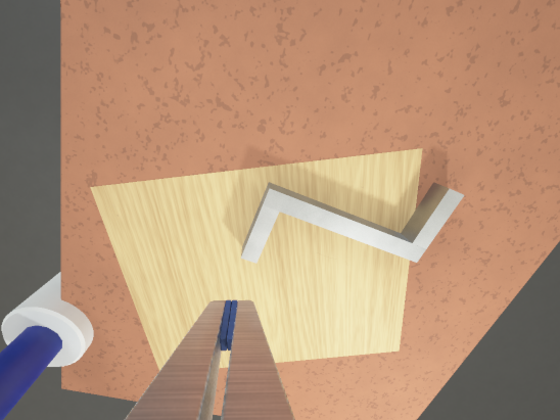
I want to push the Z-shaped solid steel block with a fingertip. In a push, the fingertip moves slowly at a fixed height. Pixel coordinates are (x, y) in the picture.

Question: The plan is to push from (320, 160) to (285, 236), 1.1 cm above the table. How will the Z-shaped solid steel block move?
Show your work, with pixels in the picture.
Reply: In the picture, it goes mostly down.
The center of mass is at (344, 223).
The push's line passes left of the center of mass.
Pushing down, left of the center of mass, turns it counterclockwise.
Answer: It slides, and turns counterclockwise by about 20° (seen from above).
